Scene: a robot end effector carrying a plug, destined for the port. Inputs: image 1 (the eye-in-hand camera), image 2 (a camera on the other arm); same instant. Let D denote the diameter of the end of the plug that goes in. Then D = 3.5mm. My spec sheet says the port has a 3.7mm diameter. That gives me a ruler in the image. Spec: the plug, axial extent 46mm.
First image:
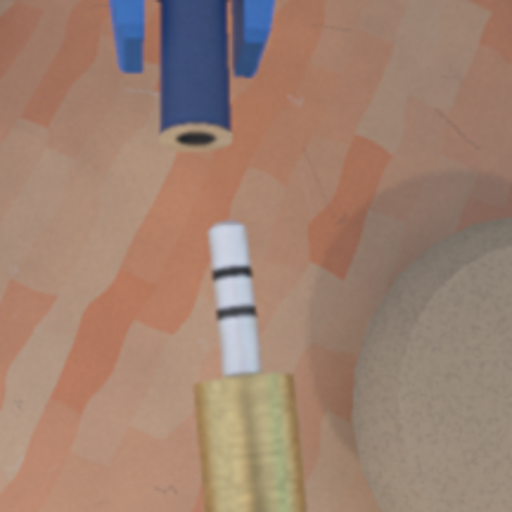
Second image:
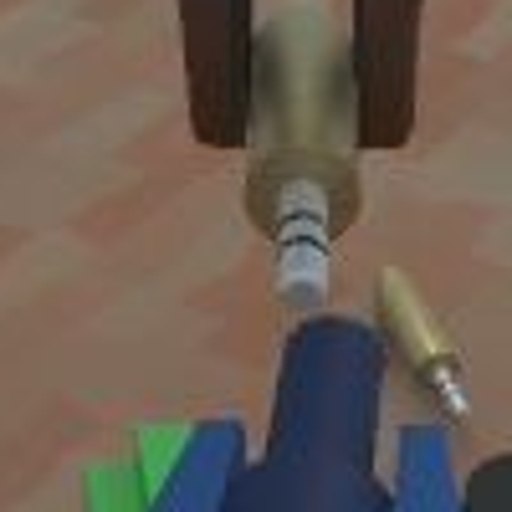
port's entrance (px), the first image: [195, 138]
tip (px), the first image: [226, 224]
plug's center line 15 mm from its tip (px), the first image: [244, 391]
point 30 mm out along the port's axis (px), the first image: [197, 472]
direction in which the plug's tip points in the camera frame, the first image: [-0.09, -0.98, 0.18]
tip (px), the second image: [302, 295]
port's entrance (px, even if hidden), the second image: [333, 357]
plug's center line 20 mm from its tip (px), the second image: [302, 160]
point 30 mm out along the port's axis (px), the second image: [363, 144]
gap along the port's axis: 8 mm
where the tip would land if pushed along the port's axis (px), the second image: [291, 360]
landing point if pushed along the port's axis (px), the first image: [224, 140]
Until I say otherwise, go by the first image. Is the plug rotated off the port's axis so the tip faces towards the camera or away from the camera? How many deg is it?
1 degree towards
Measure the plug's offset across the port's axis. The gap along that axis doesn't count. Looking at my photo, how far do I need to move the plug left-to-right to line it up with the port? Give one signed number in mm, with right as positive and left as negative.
-3 mm
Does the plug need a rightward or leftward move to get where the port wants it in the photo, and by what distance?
Leftward, 3 mm
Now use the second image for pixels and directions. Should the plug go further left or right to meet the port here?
right
